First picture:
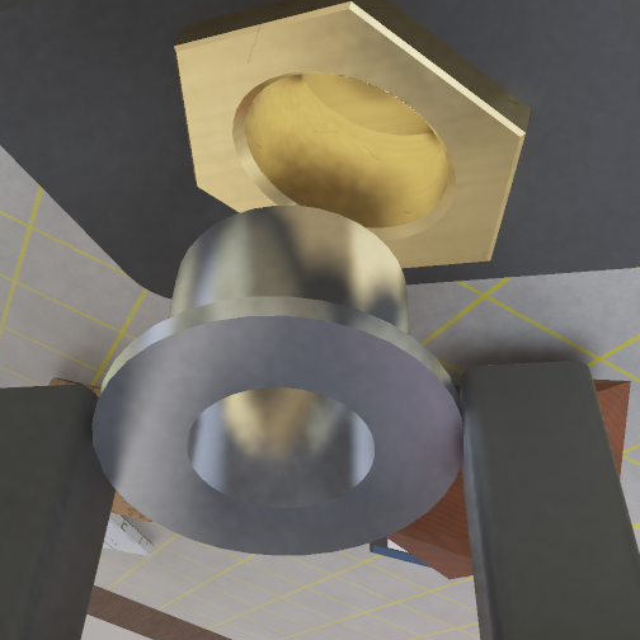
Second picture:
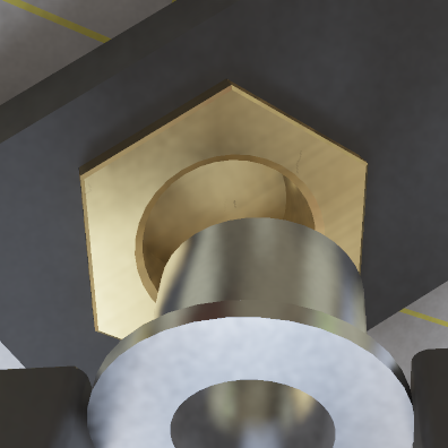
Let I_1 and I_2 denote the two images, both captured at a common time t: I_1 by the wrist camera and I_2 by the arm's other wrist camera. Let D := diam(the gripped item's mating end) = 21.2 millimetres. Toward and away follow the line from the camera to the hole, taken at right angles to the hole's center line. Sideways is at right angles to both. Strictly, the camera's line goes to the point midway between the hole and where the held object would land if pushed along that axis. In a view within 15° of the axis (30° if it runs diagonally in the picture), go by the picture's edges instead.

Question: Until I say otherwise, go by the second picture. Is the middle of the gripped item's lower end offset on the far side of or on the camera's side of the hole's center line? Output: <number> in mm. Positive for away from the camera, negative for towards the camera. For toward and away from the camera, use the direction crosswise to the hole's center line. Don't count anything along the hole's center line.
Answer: -1.0
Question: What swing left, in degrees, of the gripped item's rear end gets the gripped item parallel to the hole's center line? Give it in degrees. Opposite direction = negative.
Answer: -20.2
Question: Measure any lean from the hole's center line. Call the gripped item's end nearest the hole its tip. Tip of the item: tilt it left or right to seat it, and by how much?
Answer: Left by 20.2°
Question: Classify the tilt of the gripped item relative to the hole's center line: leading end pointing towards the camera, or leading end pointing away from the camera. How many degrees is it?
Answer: Towards, 7.9 degrees
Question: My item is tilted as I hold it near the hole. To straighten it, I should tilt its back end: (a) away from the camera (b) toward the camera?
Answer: b
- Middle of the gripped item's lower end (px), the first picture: [292, 299]
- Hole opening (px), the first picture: [342, 164]
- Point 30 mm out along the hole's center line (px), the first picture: [239, 420]
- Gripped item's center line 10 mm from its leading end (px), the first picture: [287, 377]
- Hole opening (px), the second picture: [233, 247]
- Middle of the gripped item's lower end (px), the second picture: [263, 299]
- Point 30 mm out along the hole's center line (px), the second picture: [298, 374]
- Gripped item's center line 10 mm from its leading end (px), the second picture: [258, 369]
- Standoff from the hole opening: 16.5 mm
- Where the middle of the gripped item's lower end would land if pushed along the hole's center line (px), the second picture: [232, 239]
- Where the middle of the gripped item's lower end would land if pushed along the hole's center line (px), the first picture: [343, 171]
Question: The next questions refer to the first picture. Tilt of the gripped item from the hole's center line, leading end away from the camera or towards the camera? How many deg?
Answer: Away, 18.5 degrees
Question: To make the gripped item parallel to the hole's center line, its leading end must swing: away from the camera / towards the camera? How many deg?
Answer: Towards, 18.5 degrees
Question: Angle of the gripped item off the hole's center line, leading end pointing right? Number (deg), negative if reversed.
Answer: -11.4
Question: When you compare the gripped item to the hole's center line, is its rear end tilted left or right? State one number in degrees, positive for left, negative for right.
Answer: -11.4
